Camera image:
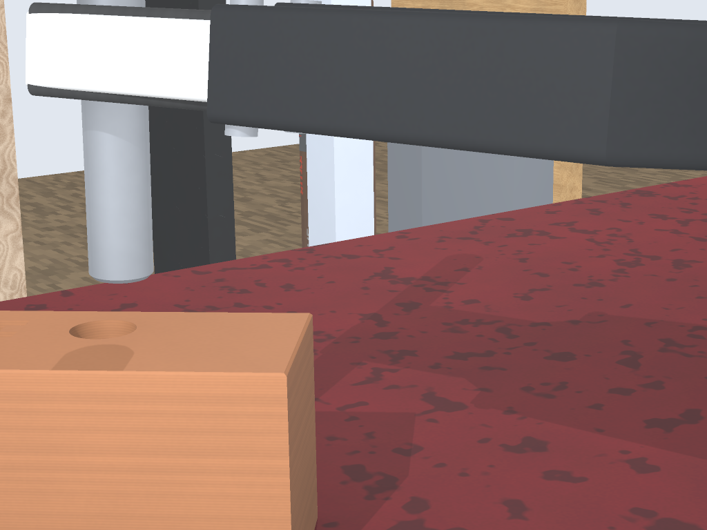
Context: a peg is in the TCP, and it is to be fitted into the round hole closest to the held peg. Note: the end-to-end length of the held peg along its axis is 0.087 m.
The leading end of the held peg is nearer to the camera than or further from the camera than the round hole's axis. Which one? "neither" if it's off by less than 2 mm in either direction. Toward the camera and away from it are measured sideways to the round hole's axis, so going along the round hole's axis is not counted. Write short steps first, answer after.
Lower end at (121, 275), round hole at (103, 329)
Gap along the axis ≈ 8.8 mm
Pushed straight in, it lands at (124, 323)
Its miss has a component of 4.3 px further from the camera
Scale that way ≈ 1.56 px/mm
Offset = 4.3 / 1.56 = 2.8 mm
=> Further

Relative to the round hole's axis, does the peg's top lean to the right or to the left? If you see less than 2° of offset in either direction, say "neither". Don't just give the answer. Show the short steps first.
Lower end at (121, 275)
30 mm back along its center line: (115, 107)
If it were straight, that would be at (111, 106)
The difference has a component of 3.6 px to the right
At about 5.93 px/mm, that's 3.6 / 5.93 = 0.6 mm
Its top leans asin(0.6 / 30) = 1° that way, so its lower end points to the left
=> neither
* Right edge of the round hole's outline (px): (136, 327)
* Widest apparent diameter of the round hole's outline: 67 px
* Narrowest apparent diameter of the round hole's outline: 19 px
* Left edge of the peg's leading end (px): (93, 277)
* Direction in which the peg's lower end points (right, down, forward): [-0.01, 0.96, 0.27]
